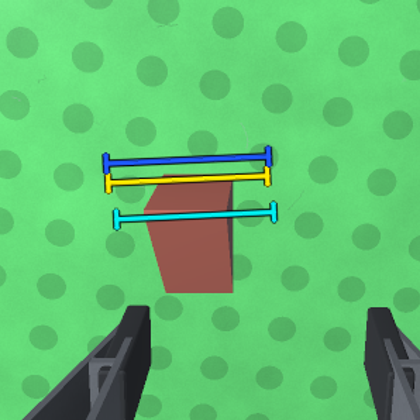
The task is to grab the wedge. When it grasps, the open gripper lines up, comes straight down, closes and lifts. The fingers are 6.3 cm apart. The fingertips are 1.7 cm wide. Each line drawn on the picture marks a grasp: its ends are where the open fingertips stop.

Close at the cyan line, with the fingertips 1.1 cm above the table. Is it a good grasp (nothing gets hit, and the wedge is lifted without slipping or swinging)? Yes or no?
Yes
